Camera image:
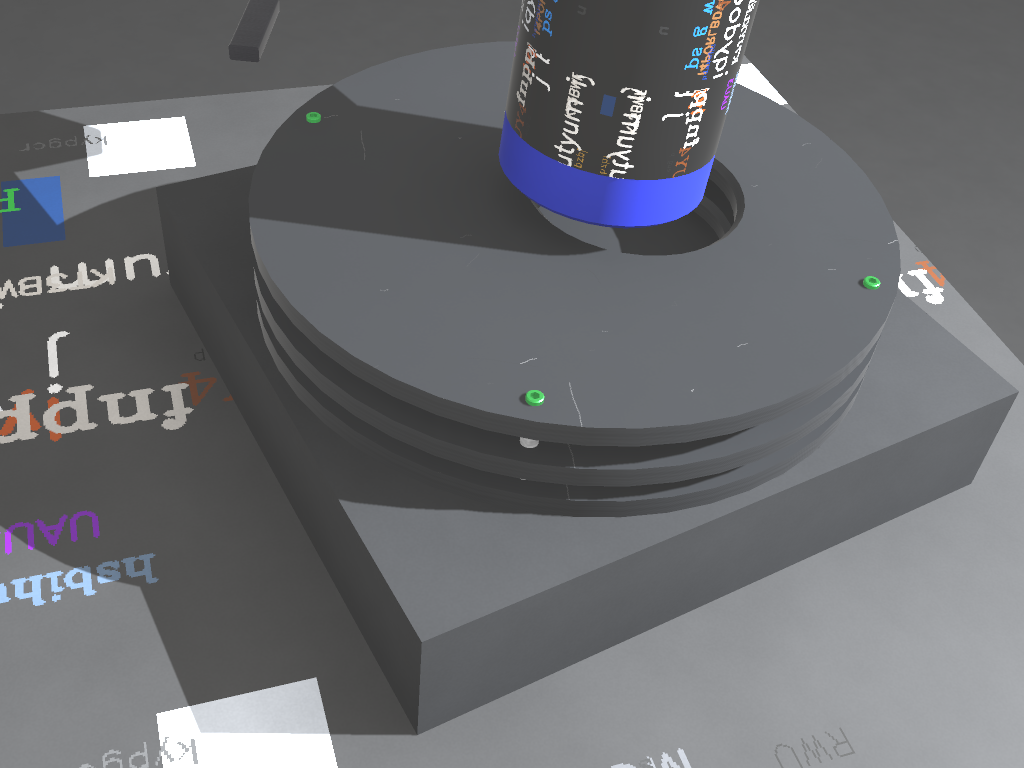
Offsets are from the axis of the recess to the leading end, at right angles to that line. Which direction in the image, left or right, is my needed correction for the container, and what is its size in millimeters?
Right, 11 mm
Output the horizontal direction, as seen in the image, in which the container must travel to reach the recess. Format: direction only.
right
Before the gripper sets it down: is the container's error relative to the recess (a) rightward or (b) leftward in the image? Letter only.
b
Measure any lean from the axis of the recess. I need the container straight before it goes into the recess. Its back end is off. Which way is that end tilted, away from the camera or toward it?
Away from the camera.
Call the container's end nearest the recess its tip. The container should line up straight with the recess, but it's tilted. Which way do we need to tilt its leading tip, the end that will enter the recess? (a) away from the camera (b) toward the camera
a
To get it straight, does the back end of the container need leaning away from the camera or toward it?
Toward the camera
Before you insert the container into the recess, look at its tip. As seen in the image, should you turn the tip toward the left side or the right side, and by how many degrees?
The right side, 3 degrees
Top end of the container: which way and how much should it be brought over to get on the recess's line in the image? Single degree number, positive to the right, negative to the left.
-3°
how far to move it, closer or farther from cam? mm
farther, 9 mm
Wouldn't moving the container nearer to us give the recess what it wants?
No
